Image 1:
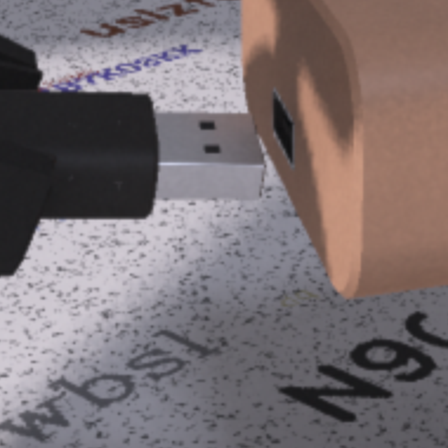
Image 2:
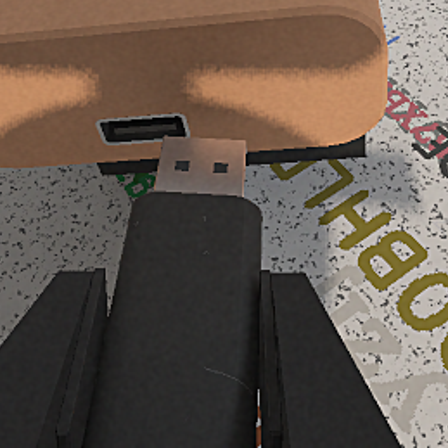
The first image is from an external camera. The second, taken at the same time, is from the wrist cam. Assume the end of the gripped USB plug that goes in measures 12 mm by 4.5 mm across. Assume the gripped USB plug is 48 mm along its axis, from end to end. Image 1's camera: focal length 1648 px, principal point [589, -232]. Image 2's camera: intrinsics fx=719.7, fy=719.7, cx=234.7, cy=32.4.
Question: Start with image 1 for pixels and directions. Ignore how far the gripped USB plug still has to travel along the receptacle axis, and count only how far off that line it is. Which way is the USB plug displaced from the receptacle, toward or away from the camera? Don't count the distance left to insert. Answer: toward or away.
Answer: toward
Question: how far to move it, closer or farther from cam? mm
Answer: farther, 9.4 mm
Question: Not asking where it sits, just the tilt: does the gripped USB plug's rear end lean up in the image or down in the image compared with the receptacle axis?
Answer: Up
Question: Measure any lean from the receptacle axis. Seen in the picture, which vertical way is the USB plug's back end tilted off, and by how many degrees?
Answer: Up, 6.6°
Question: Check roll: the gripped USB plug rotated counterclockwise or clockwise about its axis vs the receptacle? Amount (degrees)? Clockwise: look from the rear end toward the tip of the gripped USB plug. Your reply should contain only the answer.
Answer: Clockwise, 8.8°
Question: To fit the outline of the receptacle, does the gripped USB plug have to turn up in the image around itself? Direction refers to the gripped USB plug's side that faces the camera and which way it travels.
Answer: Yes
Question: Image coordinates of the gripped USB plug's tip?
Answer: [256, 155]
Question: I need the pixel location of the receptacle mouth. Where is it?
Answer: [283, 127]
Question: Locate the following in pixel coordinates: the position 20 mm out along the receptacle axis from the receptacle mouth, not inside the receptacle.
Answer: [114, 144]
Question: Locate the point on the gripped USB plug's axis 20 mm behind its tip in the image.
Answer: [77, 153]
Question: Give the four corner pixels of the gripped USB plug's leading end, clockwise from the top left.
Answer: [252, 112], [266, 165], [260, 200], [247, 146]
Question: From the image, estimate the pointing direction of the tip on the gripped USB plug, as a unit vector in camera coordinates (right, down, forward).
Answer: [0.93, 0.10, 0.36]
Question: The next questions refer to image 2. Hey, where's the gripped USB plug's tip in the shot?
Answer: [204, 147]
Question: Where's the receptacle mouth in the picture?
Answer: [143, 129]
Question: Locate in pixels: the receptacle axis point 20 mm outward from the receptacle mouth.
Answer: [127, 248]
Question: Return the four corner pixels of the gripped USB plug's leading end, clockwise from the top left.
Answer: [163, 134], [246, 139], [245, 160], [164, 156]
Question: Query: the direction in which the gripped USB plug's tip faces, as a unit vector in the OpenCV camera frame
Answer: [0.05, -0.60, 0.80]
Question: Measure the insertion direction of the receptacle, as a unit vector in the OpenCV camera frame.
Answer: [0.01, -0.69, 0.73]
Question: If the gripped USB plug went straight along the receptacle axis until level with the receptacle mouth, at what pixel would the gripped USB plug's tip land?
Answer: [206, 120]
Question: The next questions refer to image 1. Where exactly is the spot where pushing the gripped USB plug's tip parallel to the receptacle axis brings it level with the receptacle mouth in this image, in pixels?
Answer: [300, 150]
